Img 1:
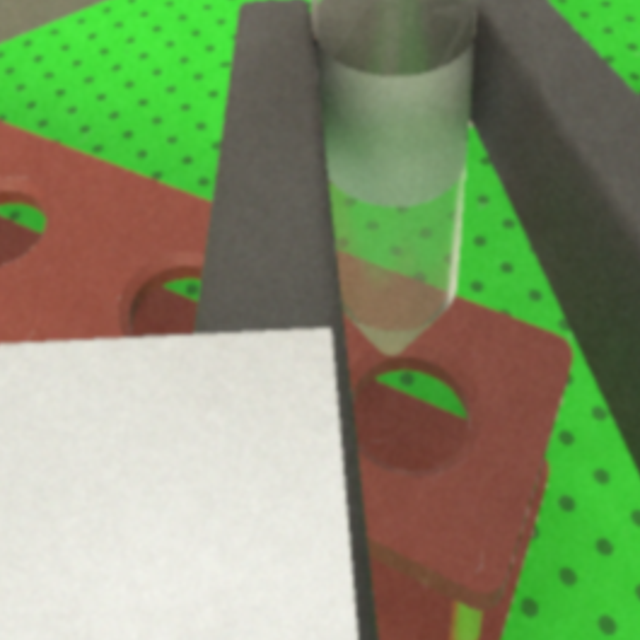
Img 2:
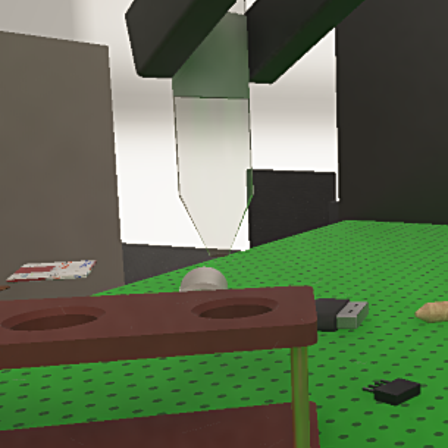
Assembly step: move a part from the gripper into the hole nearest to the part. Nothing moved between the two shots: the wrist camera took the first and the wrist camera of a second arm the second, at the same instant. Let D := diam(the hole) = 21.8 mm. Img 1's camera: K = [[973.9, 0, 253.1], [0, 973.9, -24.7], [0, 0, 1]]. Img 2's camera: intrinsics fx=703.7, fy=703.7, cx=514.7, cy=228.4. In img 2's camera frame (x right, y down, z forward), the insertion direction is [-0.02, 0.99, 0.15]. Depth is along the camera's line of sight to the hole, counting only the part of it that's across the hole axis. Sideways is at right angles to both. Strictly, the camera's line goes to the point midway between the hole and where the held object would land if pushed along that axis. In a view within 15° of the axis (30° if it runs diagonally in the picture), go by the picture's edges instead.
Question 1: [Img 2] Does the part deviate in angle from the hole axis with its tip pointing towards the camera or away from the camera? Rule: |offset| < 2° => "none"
none
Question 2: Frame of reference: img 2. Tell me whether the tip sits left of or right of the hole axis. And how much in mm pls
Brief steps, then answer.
Tip at (219, 255), hole at (236, 307)
Gap along the axis ≈ 16.5 mm
Pushed straight in, it lands at (221, 307)
Its miss has a component of 14.2 px left
Scale that way ≈ 3.45 px/mm
Offset = 14.2 / 3.45 = 4.1 mm
Answer: 4.1 mm left
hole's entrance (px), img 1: (409, 405)
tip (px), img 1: (390, 341)
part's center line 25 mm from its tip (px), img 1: (391, 250)
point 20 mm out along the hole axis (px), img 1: (411, 341)
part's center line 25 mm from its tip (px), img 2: (215, 175)
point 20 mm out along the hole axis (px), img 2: (233, 244)
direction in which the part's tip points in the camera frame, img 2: [-0.02, 0.99, 0.15]
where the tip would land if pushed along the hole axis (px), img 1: (389, 392)
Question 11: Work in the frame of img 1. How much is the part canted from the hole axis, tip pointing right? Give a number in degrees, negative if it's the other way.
0
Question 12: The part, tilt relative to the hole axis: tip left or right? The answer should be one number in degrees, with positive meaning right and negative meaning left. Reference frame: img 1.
0
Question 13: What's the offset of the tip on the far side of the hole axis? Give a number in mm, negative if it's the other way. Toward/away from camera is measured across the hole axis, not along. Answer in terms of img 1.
2.0
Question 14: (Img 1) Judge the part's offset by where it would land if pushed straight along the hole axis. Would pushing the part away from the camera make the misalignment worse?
Yes
